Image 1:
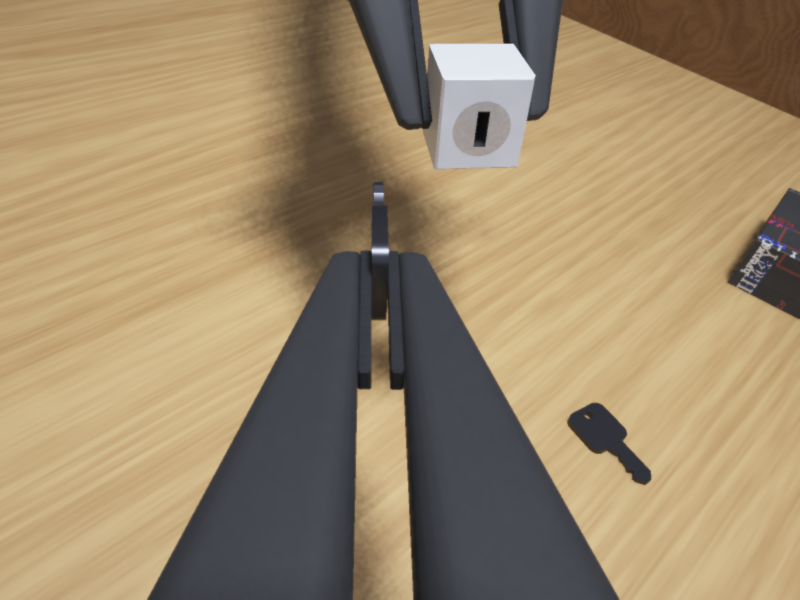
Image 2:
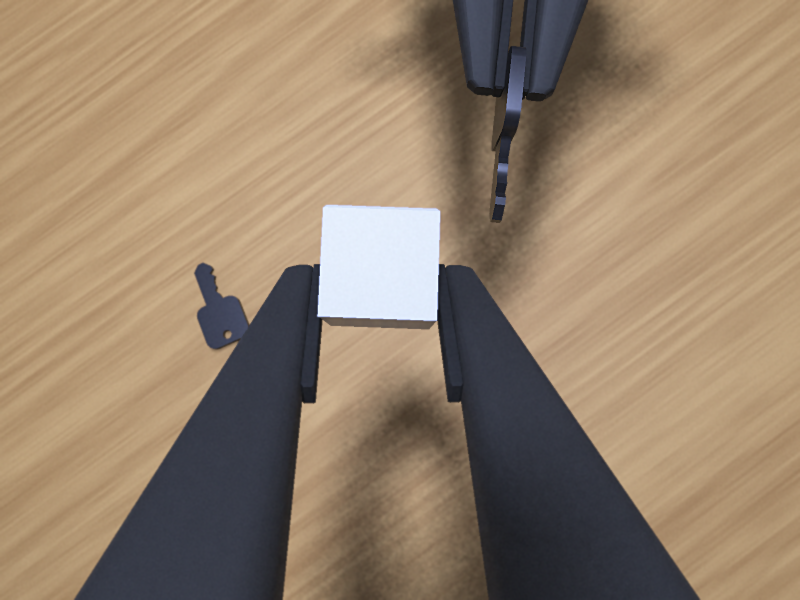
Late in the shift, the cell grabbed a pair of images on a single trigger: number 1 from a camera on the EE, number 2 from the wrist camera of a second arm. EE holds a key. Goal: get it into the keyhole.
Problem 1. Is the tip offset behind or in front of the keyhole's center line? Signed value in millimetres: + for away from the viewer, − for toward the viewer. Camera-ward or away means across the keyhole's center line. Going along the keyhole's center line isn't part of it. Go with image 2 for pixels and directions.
16
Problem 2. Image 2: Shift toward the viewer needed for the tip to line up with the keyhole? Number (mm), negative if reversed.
16
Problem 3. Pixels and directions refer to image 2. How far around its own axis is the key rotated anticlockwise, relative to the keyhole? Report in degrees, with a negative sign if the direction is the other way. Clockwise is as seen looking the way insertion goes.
0.0
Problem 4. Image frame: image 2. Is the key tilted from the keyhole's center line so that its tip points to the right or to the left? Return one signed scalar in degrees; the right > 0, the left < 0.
-4.6
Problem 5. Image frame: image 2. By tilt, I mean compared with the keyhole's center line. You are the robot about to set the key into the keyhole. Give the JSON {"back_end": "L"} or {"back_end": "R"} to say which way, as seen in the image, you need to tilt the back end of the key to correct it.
{"back_end": "L"}
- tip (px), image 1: [378, 190]
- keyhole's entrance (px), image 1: [481, 129]
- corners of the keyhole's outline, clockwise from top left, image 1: [478, 111], [490, 111], [485, 146], [473, 147]
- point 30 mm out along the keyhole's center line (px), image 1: [510, 193]
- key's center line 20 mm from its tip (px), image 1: [378, 235]
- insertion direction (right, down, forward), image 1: [-0.10, -0.67, 0.74]
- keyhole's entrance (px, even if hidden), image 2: [383, 222]
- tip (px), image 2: [495, 221]
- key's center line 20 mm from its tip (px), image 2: [503, 141]
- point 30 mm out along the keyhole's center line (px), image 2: [388, 90]
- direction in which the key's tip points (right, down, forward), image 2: [-0.12, 0.99, -0.11]
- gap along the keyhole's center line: 5 mm
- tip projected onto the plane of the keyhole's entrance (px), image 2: [495, 240]
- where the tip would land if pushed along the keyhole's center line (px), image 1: [376, 180]
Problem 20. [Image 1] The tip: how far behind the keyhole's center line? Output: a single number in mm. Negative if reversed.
5
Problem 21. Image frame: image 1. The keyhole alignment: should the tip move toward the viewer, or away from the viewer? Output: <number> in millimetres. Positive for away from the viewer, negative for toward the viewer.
-5
